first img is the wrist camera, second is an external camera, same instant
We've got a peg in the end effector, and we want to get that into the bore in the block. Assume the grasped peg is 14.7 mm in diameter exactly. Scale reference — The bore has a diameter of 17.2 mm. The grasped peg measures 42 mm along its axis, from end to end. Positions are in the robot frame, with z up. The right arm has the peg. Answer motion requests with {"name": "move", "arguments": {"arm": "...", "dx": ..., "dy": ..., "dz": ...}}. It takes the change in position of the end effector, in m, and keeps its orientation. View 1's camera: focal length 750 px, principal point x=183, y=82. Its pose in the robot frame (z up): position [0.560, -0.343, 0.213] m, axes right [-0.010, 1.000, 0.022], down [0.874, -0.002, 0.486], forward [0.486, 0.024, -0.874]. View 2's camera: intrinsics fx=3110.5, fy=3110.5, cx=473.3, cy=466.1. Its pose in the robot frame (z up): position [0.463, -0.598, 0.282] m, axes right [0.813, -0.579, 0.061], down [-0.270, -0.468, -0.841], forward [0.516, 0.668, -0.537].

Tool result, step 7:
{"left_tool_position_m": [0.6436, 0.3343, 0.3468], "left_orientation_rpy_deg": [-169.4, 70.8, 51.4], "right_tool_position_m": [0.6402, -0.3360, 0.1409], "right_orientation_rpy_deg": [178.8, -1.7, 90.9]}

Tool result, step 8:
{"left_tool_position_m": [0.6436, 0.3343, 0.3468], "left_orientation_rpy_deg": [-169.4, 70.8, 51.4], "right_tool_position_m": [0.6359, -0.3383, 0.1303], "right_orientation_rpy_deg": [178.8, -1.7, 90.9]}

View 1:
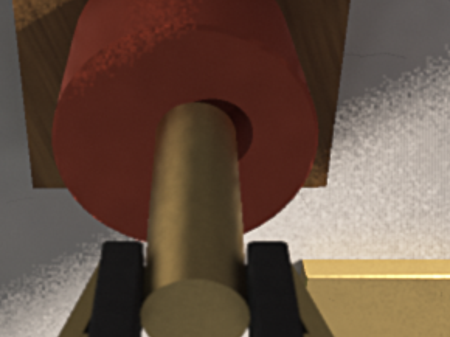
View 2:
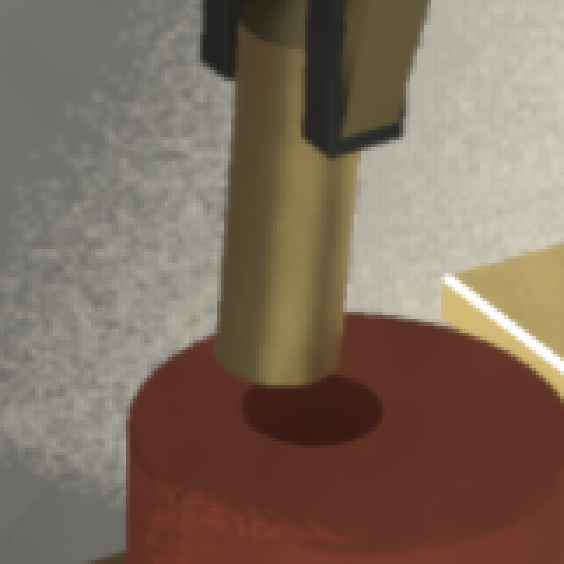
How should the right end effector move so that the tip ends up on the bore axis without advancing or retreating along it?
{"name": "move", "arguments": {"arm": "right", "dx": 0.0076, "dy": 0.0036, "dz": 0.0000}}
